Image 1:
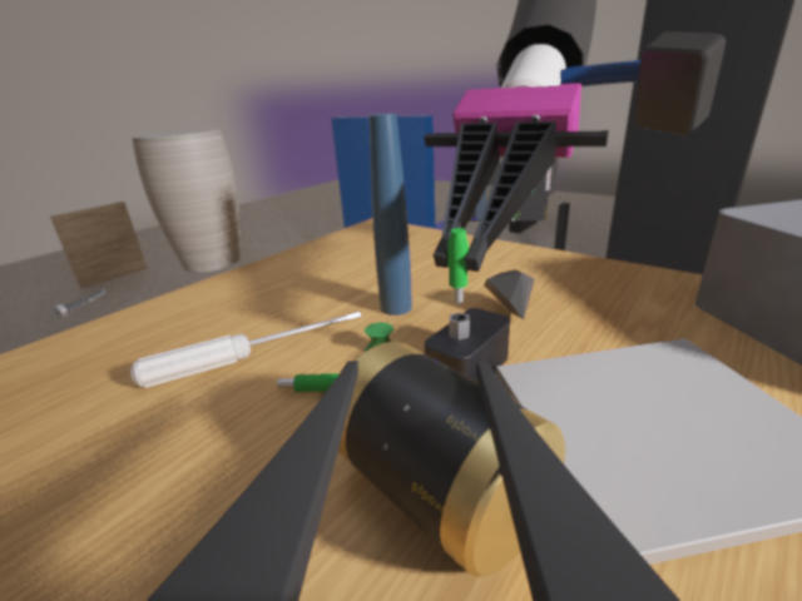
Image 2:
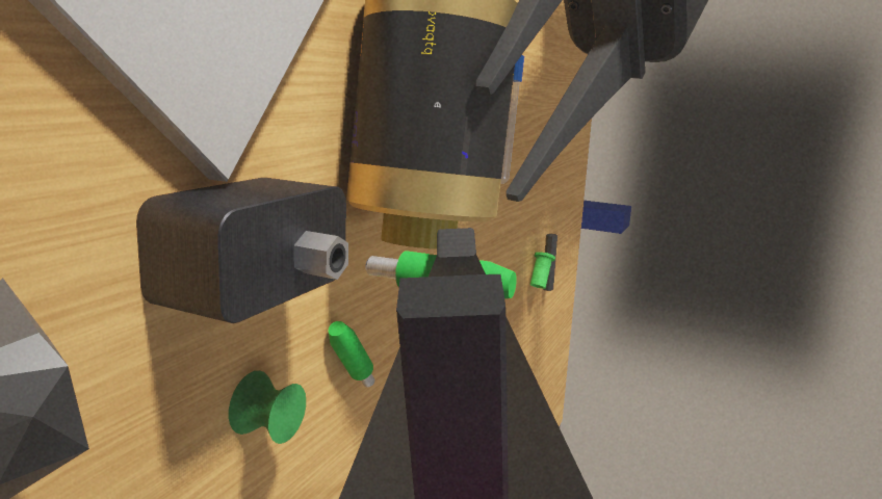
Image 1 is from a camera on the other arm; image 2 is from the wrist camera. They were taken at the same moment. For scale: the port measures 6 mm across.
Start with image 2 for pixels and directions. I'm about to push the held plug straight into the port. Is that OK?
Not yet. Tilt the held plug's tail end 2° down in the image, pivoting on its tip. Then guide it straight in.

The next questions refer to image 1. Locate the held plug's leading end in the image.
(458, 301)

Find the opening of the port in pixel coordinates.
(459, 317)

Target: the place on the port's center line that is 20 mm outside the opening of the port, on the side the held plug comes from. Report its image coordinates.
(459, 285)

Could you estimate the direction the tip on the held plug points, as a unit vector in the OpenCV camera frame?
[0.06, 0.87, 0.48]

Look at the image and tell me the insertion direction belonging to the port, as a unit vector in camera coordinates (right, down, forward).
[0.06, 0.90, 0.44]

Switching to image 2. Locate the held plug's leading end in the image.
(368, 265)

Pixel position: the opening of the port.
(337, 258)

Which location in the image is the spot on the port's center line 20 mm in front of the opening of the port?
(399, 269)

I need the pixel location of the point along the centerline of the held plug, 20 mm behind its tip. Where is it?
(434, 274)

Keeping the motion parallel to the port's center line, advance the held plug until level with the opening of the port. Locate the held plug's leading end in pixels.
(338, 259)

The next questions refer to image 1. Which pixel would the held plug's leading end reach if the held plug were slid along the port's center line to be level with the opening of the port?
(458, 317)

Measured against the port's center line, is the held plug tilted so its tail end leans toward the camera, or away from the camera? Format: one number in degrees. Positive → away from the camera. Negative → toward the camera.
-3
